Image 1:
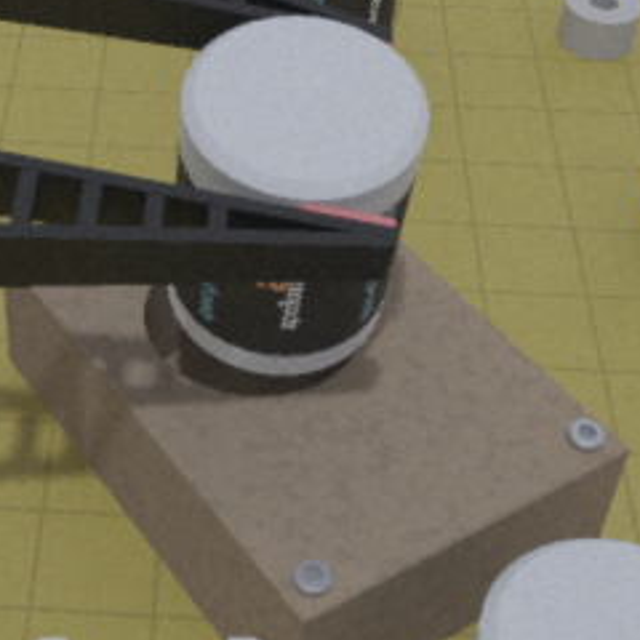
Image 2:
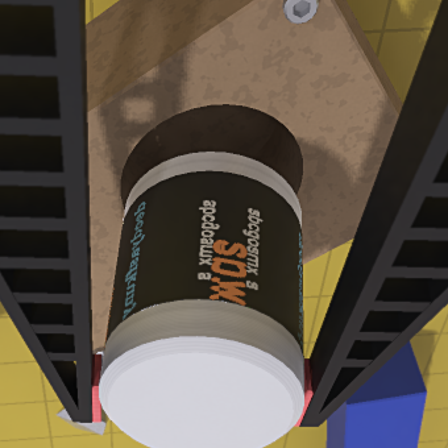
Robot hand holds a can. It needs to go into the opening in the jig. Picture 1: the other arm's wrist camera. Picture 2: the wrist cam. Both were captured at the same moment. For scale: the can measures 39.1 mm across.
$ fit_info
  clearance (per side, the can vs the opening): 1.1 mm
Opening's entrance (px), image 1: (253, 315)
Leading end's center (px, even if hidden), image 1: (273, 291)
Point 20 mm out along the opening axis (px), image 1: (260, 235)
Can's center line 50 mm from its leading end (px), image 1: (304, 105)
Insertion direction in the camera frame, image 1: [0.00, 0.72, 0.69]
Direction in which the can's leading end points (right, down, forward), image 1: [-0.01, 0.59, 0.81]
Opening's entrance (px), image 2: (211, 183)
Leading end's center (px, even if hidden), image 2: (212, 216)
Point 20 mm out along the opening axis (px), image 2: (224, 246)
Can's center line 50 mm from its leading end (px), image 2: (200, 400)
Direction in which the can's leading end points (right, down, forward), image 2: [0.09, -0.82, 0.57]
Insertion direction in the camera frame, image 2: [-0.09, -0.80, 0.59]
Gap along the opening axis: 6.9 mm
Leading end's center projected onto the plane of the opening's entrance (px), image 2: (208, 195)
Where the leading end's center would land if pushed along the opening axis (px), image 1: (271, 318)
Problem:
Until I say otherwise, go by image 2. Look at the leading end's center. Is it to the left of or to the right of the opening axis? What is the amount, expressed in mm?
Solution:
Left, 1.2 mm
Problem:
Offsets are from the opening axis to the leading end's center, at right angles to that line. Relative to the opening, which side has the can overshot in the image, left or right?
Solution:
Left
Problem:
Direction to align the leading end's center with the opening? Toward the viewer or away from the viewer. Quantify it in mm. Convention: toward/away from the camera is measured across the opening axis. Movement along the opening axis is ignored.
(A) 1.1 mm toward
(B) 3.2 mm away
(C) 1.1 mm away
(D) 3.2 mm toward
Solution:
D
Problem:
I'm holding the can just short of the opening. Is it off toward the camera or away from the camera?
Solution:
It's off away from the camera.
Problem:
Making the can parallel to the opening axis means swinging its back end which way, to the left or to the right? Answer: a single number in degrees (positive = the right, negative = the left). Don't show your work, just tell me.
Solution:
10
